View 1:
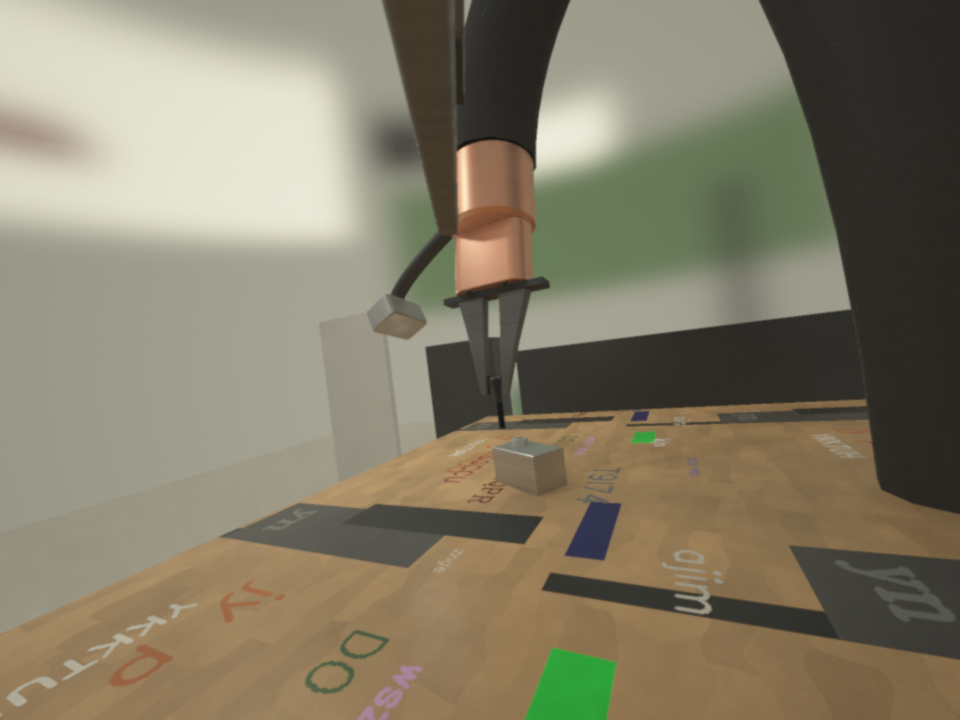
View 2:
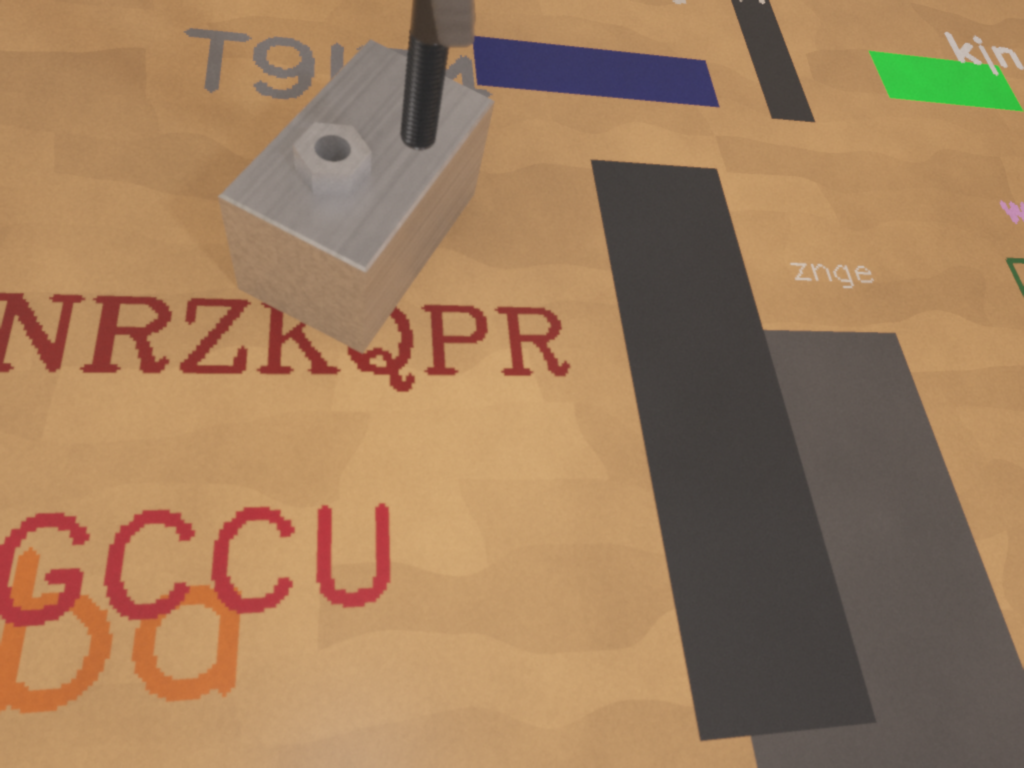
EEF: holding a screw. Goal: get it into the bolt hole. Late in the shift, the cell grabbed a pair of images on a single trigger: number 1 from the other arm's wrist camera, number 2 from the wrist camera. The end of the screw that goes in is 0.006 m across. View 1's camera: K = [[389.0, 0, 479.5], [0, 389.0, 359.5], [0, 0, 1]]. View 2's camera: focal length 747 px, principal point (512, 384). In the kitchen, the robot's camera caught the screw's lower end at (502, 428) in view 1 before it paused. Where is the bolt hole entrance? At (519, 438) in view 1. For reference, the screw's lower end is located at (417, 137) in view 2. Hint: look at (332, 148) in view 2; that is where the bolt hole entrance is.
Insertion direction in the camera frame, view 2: [-0.19, 0.46, 0.87]
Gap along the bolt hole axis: 11.2 mm
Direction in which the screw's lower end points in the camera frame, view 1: [0.14, 0.99, 0.00]
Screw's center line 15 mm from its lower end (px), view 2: (426, 63)
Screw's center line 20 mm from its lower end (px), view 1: (499, 403)
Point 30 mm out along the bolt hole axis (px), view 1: (514, 401)
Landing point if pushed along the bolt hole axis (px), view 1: (504, 442)
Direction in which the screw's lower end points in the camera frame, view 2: [-0.20, 0.45, 0.87]
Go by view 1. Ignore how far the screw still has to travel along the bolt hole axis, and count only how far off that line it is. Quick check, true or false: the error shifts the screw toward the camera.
True
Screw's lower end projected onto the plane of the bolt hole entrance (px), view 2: (412, 184)
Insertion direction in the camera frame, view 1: [0.12, 0.99, 0.01]
